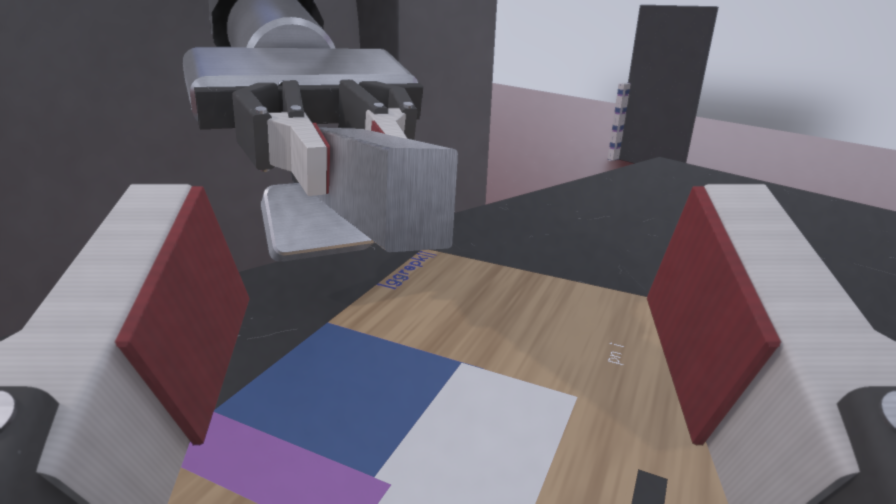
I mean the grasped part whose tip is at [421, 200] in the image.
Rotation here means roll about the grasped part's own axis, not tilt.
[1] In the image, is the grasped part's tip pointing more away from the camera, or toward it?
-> Toward

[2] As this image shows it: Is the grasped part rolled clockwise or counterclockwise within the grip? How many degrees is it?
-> Clockwise, 5°

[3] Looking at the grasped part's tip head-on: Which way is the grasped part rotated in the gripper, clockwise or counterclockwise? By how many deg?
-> Clockwise, 5°

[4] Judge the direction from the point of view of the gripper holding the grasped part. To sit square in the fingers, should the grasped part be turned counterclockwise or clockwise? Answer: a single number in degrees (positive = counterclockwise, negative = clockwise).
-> -5
